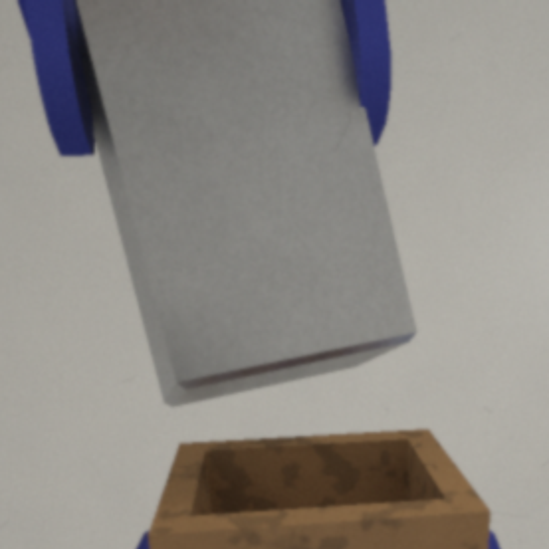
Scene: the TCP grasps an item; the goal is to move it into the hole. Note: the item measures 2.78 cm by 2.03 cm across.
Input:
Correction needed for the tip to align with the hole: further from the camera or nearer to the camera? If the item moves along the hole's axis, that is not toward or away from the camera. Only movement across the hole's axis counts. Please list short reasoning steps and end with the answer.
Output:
Tip at (283, 376), hole at (313, 472)
Gap along the axis ≈ 11.8 mm
Pushed straight in, it lands at (288, 466)
Its miss has a component of 7.6 px further from the camera
Scale that way ≈ 2.88 px/mm
Offset = 7.6 / 2.88 = 2.6 mm
So: Nearer
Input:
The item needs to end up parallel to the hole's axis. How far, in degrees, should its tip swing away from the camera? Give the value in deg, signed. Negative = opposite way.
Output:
18
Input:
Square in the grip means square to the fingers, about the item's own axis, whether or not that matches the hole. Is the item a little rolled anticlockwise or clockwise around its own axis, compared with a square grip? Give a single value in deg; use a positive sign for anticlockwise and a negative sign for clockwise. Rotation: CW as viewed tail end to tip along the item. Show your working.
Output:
Across its tip, its midline runs from (178, 399) to (379, 355)
Square in the fingers, that would run from (178, 400) to (383, 353)
So it's rolled about 7° anticlockwise
So: 7
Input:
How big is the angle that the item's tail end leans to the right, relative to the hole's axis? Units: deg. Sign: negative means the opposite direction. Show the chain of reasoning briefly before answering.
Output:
Tip at (283, 376)
30 mm back along its center line: (222, 131)
If it were straight, that would be at (268, 99)
The difference has a component of 51.9 px to the left
At about 8.91 px/mm, that's 51.9 / 8.91 = 5.8 mm
Its tail end leans asin(5.8 / 30) = 11° that way, so its tip points to the right
So: -11
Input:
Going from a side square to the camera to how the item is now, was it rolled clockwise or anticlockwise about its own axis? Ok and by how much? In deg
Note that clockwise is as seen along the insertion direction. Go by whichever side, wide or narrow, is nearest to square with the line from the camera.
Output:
15 deg anticlockwise
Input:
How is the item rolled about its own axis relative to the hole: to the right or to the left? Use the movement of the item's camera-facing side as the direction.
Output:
Right
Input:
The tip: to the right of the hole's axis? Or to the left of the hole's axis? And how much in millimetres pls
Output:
3.1 mm left
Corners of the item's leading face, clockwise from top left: (185, 389), (409, 342), (355, 367), (172, 407)
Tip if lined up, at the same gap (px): (309, 380)
